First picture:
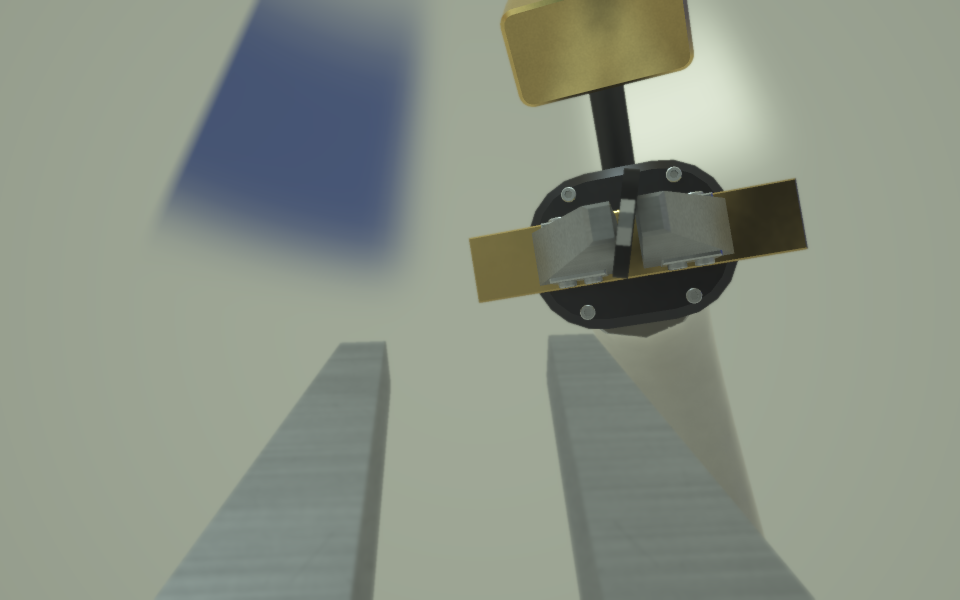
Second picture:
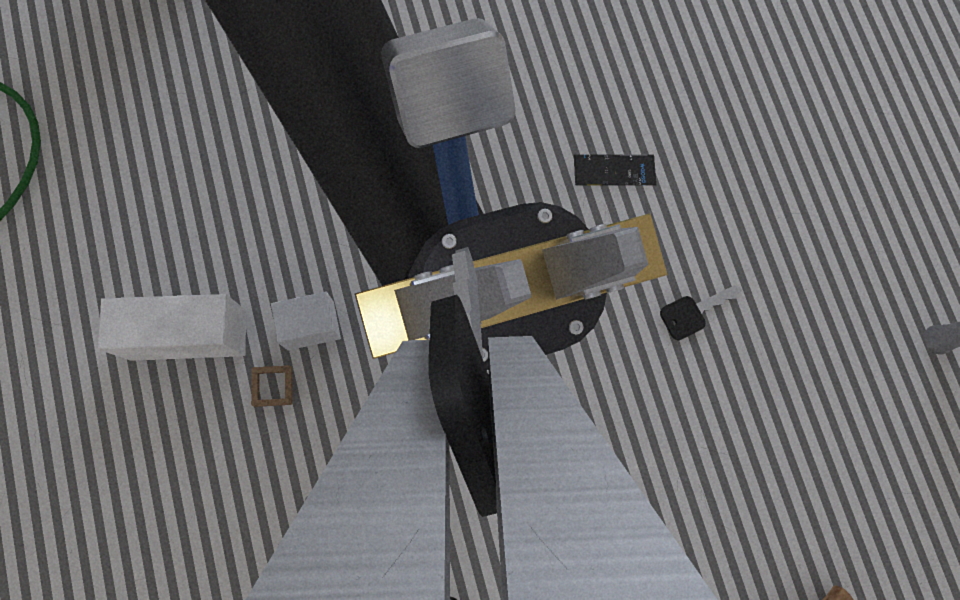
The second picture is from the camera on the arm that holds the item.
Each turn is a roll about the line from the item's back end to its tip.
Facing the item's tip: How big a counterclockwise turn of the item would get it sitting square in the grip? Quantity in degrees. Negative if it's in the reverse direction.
15

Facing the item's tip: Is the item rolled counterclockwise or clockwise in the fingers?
Clockwise

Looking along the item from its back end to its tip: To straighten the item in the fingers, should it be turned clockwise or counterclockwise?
Clockwise

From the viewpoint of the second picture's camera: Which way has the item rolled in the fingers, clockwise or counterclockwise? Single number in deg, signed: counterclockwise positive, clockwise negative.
15
